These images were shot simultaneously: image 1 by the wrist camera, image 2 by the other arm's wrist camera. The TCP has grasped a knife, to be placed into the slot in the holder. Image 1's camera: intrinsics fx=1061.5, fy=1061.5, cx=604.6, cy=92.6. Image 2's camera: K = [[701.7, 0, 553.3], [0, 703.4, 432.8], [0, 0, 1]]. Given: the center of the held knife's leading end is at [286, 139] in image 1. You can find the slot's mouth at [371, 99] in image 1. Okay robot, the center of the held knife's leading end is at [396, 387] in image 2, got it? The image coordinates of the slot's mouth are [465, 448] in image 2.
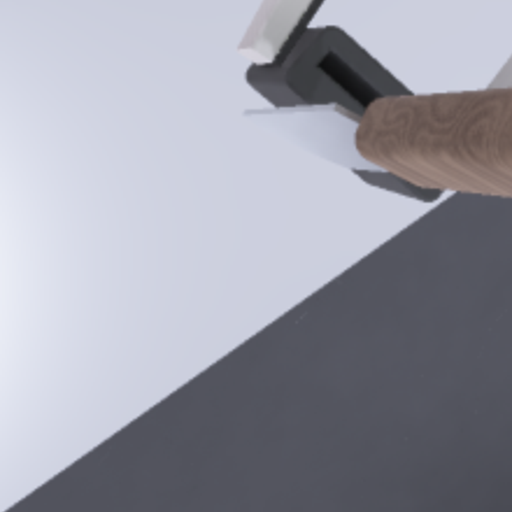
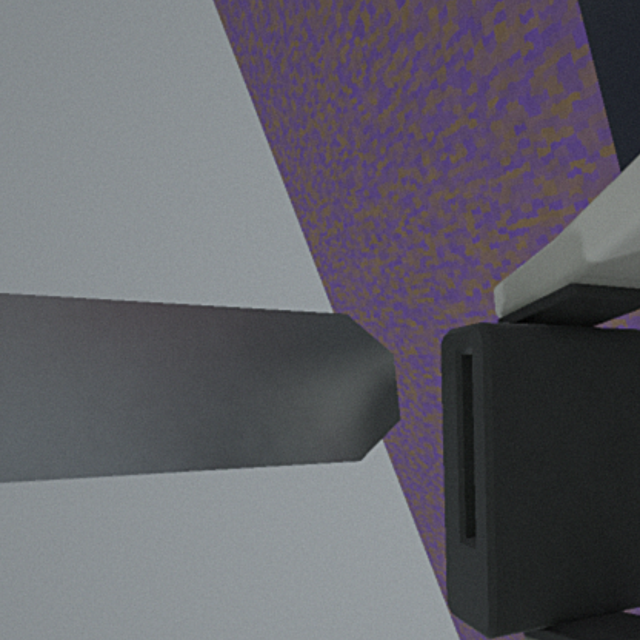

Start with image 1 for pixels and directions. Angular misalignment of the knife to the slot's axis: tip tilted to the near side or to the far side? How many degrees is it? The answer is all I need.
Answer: 1° to the near side
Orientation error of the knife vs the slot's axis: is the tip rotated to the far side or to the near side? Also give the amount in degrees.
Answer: 1° to the near side
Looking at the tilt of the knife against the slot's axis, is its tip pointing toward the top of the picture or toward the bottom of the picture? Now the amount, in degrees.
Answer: 3° down
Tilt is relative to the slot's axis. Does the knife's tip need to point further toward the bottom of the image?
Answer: No
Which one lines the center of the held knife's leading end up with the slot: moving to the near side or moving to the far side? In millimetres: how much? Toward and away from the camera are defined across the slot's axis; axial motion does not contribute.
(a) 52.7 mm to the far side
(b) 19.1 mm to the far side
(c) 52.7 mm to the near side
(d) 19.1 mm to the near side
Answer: b
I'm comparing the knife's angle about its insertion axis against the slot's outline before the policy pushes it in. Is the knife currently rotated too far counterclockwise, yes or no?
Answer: Yes.
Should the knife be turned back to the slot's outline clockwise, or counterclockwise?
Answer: clockwise
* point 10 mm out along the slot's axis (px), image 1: [385, 100]
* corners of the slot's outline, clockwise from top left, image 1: [331, 49], [422, 130], [410, 146], [317, 65]
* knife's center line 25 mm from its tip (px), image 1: [321, 140]
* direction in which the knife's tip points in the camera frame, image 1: [-0.53, 0.03, 0.84]
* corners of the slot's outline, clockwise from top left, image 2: [457, 354], [469, 352], [474, 544], [461, 539]
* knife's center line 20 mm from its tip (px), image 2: [279, 387]
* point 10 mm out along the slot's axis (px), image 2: [404, 451]
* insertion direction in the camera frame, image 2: [0.86, -0.04, 0.51]
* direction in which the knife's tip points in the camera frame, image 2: [0.82, -0.04, 0.56]
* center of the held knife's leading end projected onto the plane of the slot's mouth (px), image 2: [419, 387]
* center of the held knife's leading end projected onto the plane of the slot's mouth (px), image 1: [282, 138]
